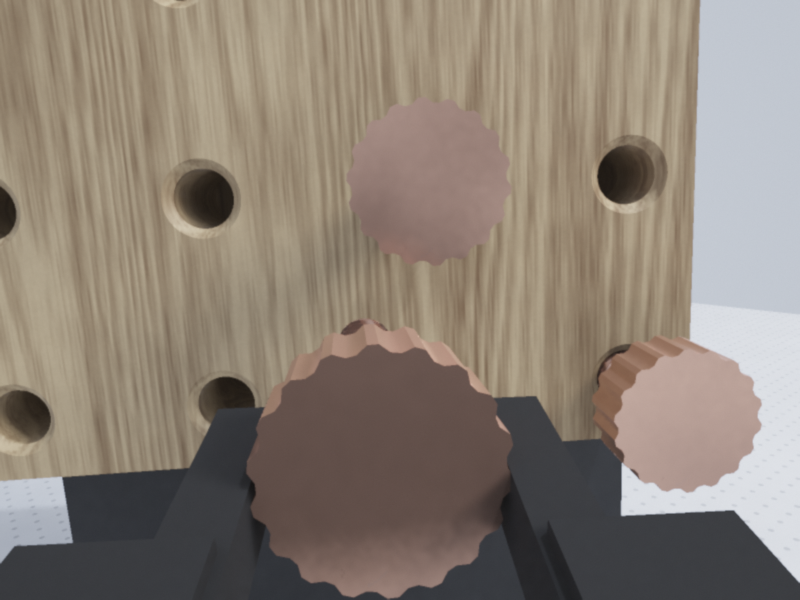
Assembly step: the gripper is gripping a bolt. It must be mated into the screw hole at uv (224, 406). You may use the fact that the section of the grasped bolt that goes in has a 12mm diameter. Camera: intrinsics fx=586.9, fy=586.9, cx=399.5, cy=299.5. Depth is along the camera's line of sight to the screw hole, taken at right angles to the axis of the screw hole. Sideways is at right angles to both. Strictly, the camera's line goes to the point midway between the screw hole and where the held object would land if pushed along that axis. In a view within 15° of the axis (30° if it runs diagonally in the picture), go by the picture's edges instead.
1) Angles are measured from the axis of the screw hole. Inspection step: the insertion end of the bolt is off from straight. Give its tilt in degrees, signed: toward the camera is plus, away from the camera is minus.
-3°
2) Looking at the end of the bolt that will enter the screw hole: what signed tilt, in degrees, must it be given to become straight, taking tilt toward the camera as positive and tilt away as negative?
3°
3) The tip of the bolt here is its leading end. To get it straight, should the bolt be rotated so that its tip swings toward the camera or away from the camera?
Toward the camera
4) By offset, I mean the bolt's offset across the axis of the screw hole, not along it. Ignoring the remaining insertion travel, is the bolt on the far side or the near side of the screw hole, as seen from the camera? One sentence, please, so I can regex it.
It is on the near side.
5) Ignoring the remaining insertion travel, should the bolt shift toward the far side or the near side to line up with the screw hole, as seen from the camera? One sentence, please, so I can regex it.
It should shift toward the far side.
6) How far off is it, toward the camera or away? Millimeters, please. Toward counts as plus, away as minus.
+29 mm
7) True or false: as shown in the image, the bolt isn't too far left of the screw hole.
True
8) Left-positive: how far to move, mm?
22 mm
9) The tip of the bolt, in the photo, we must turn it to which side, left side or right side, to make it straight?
right
